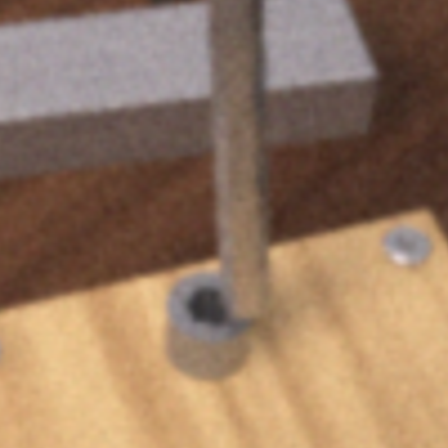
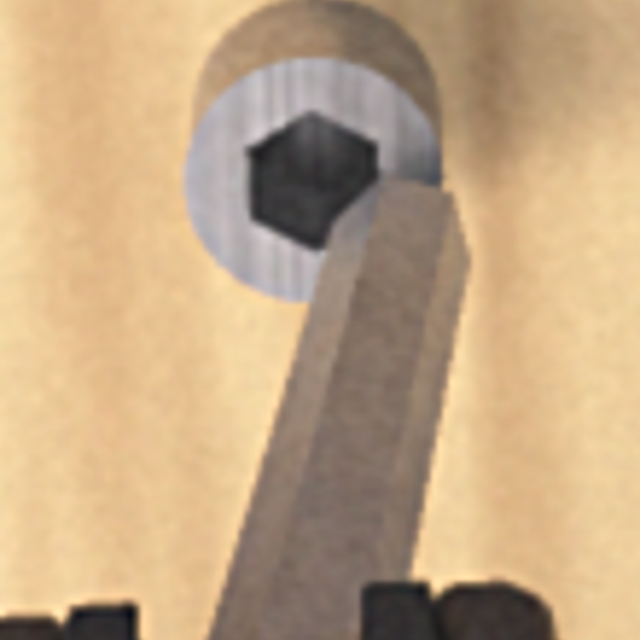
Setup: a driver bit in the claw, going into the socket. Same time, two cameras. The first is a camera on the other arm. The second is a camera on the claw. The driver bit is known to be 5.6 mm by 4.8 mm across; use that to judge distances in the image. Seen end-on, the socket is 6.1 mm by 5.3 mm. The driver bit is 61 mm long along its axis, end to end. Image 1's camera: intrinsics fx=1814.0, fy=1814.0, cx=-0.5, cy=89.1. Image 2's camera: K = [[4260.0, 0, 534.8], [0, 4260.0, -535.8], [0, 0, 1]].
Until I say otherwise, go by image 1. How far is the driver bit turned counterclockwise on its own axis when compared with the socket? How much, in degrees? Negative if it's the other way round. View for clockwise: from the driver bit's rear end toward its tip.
+12.1
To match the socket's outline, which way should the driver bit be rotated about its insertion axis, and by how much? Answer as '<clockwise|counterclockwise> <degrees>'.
clockwise 12.1
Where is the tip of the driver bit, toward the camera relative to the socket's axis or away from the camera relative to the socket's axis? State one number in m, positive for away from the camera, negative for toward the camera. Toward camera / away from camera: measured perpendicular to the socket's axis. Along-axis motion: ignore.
-0.0002
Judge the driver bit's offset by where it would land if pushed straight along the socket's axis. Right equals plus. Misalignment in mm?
4.0 mm
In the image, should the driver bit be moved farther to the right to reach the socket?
No
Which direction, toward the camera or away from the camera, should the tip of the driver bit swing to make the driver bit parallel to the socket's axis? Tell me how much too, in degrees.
Away, 2.7 degrees
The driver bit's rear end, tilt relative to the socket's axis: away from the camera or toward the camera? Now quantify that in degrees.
Away, 2.7 degrees
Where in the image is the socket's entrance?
[210, 306]
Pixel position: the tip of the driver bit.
[246, 303]
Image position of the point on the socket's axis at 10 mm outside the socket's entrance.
[216, 251]
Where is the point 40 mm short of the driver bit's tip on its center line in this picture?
[237, 40]
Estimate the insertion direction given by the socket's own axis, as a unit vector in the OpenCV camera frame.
[0.02, 0.70, 0.72]
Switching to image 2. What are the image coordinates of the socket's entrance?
[313, 181]
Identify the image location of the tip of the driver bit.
[403, 238]
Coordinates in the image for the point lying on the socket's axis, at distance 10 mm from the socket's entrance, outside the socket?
[309, 278]
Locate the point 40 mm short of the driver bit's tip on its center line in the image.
[307, 626]
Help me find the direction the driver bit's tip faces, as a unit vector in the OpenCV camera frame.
[0.04, -0.11, 0.99]
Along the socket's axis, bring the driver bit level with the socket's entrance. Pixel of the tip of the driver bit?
[403, 223]
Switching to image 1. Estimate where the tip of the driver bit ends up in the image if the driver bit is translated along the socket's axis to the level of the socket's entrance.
[245, 311]
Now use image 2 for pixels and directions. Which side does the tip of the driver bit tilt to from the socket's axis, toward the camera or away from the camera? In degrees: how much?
Away, 4.9 degrees
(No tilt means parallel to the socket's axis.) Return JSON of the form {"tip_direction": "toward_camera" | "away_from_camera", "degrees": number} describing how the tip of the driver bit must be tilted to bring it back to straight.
{"tip_direction": "toward_camera", "degrees": 4.9}
